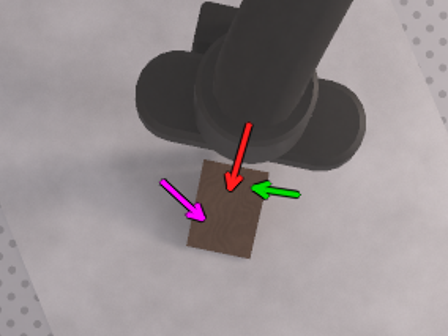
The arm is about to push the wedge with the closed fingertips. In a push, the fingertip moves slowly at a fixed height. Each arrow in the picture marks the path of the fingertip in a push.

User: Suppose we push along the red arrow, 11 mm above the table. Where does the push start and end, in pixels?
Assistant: From (249, 124) to (230, 188)

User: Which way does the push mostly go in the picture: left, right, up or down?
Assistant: down

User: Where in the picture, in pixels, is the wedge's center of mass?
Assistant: (229, 199)

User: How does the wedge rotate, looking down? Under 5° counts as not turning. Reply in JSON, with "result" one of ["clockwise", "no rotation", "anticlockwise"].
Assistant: {"result": "no rotation"}
